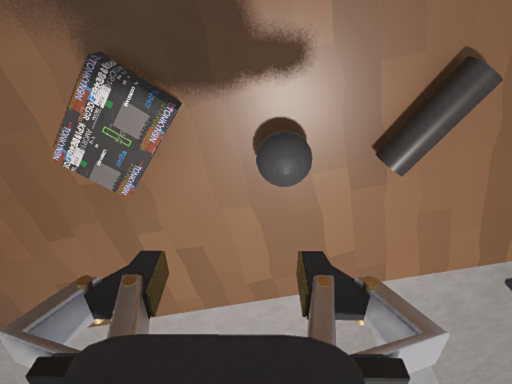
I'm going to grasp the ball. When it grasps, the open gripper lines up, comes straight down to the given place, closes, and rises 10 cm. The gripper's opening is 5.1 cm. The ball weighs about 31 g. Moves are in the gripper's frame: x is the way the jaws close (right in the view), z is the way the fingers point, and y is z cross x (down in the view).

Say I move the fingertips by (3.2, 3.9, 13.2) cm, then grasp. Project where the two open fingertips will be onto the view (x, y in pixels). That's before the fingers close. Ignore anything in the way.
(252, 184) and (314, 184)

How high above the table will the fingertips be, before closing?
3.4 cm

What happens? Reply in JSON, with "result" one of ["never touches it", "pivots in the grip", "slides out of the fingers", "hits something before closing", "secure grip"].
{"result": "slides out of the fingers"}
